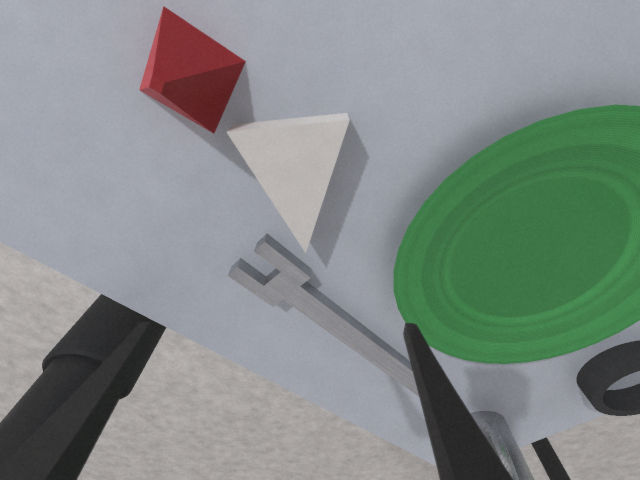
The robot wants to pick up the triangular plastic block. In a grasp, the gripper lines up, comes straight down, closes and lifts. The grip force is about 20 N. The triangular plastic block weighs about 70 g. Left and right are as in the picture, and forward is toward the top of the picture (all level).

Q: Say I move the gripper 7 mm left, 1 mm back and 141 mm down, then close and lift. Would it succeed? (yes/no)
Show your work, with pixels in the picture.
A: Open fingertips: (238, 169) and (347, 169)
Their height above the table: 14 mm
Way in: clear.
The fingers overlap it by 8 mm from their tips.
Width at the pads: 53 mm
Once gripped, the pads press on it about 20° from head-on.
Weight: about 70 g
Center of mass: (295, 169), 1 mm horizontally from the middle of where it's gripped
The pads can hold that.
Answer: yes

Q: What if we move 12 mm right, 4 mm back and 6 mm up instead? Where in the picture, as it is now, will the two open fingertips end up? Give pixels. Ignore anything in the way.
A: (191, 353) and (450, 354)

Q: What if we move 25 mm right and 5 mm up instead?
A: (231, 342) and (496, 344)

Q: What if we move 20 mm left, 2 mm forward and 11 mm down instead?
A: (107, 296) and (336, 296)

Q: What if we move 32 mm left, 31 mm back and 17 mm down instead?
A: (114, 348) and (301, 349)

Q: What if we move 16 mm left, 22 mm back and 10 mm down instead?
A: (139, 349) and (344, 350)

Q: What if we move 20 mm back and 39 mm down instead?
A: (207, 290) and (378, 290)

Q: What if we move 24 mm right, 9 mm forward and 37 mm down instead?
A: (253, 235) and (448, 236)
